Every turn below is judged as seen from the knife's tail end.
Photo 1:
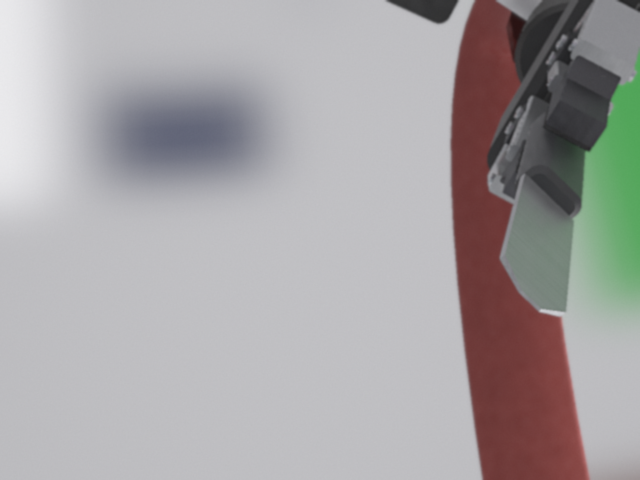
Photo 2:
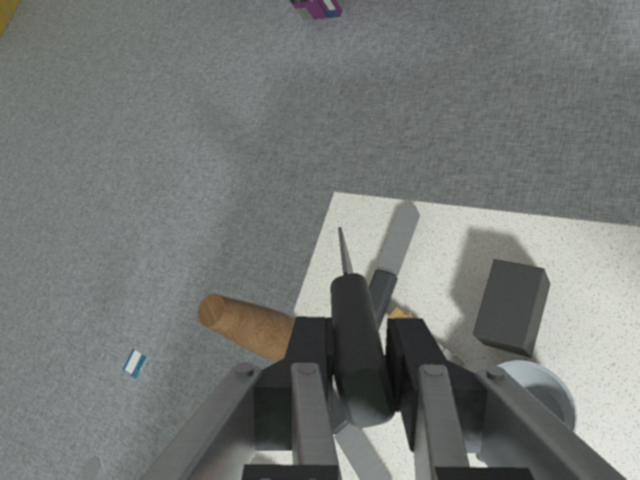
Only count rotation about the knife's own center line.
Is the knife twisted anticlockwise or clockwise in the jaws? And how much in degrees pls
16 degrees anticlockwise
